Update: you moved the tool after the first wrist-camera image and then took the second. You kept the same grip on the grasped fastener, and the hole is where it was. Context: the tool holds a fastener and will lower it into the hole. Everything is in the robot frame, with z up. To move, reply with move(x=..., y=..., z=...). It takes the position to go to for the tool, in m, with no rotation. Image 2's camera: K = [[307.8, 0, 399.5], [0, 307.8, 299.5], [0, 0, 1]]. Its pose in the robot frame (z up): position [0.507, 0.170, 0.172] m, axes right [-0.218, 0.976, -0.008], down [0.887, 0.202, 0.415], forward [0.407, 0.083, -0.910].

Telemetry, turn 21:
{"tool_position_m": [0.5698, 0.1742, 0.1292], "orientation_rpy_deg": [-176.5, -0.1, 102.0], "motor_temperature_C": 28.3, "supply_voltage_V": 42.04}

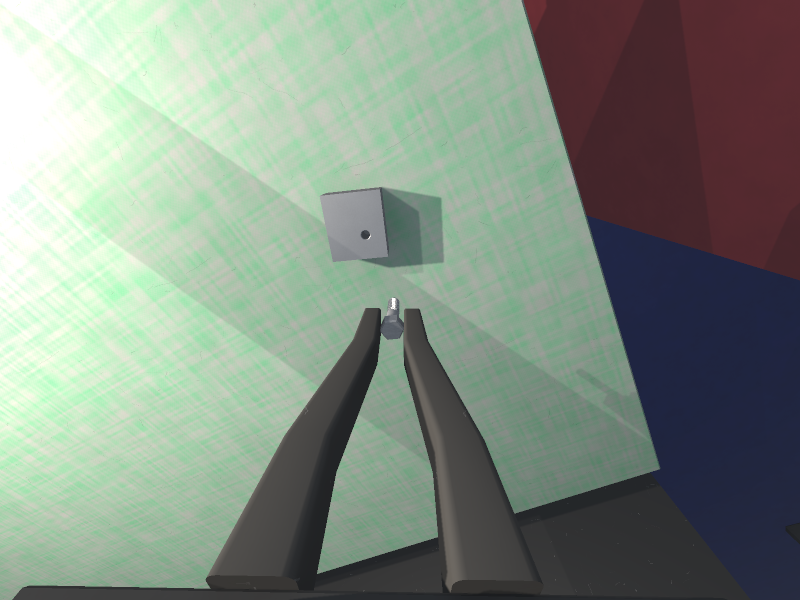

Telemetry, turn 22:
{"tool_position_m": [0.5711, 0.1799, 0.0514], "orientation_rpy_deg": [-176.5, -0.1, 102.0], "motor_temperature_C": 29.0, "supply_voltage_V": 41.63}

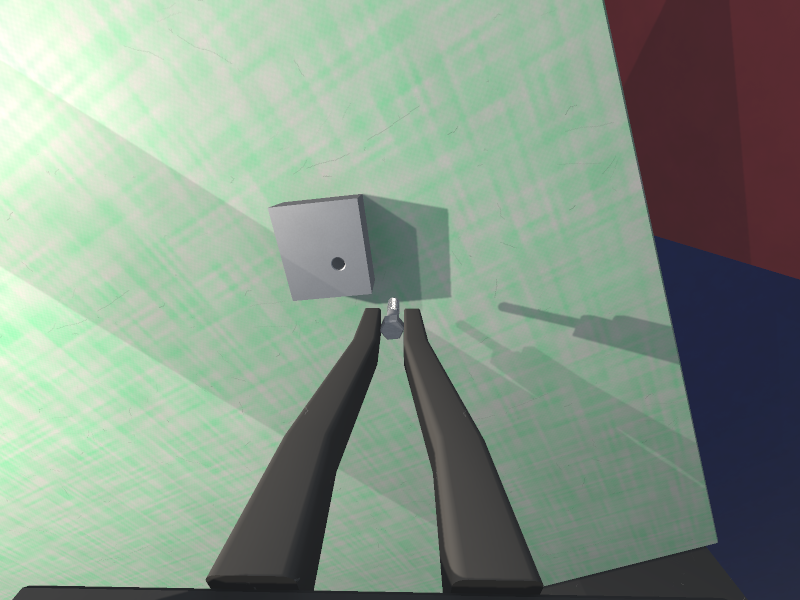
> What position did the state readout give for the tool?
[0.5711, 0.1799, 0.0514]
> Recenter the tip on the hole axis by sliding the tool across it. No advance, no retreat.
move(x=0.5598, y=0.1482, z=0.0514)
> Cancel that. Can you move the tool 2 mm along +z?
move(x=0.5711, y=0.1799, z=0.0534)
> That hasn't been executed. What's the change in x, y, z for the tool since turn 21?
[0.0013, 0.0057, -0.0778]
